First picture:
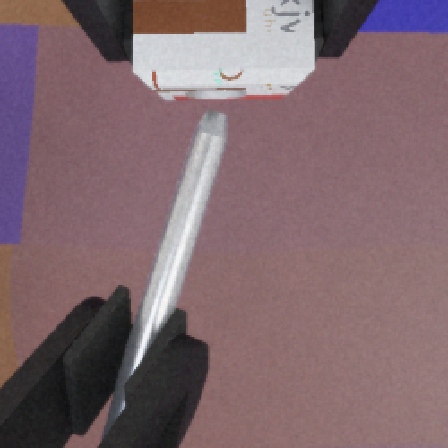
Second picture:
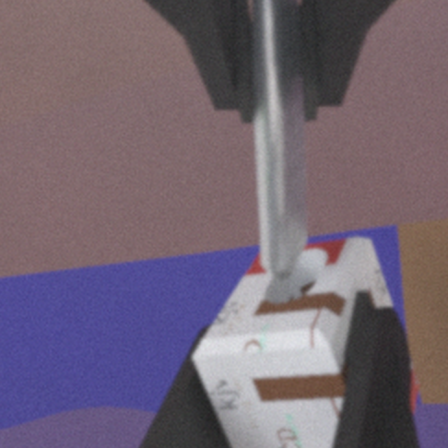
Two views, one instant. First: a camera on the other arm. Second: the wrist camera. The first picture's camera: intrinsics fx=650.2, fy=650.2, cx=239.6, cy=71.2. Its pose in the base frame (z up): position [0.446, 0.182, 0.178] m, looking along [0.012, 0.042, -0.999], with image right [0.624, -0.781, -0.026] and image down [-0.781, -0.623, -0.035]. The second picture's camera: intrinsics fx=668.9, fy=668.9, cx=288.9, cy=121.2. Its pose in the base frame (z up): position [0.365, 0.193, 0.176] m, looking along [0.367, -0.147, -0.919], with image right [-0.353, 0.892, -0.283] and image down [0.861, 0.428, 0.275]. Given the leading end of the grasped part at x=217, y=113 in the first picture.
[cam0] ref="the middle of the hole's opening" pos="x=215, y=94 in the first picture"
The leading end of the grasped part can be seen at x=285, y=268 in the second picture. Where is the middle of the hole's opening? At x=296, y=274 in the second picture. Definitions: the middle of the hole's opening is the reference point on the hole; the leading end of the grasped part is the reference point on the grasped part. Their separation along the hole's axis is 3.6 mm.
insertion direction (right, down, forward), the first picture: [-0.02, -0.99, 0.11]
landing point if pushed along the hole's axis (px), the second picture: x=291, y=283
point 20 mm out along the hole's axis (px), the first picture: x=217, y=205
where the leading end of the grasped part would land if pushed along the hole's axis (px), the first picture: x=216, y=93
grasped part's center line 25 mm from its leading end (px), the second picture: x=281, y=153
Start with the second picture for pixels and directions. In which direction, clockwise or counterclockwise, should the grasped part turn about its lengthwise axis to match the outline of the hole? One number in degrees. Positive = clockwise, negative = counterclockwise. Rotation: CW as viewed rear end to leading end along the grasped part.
-5
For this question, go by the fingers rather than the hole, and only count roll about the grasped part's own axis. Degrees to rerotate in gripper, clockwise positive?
-24°
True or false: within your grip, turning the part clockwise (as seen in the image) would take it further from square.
True
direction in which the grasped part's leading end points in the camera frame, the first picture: [0.29, -0.95, 0.12]
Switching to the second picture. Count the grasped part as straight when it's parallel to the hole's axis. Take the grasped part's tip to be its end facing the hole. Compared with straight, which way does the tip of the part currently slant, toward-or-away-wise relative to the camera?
Away from the camera
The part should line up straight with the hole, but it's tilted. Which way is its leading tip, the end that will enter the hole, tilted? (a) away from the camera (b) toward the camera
a
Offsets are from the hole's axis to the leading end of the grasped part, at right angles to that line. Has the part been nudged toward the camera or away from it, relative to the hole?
Toward it
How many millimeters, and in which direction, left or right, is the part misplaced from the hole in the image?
1.6 mm, left
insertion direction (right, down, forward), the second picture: [0.32, 0.91, 0.26]
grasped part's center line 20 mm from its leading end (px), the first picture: x=182, y=223
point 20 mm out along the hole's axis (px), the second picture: x=263, y=187
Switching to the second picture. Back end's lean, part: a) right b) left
a
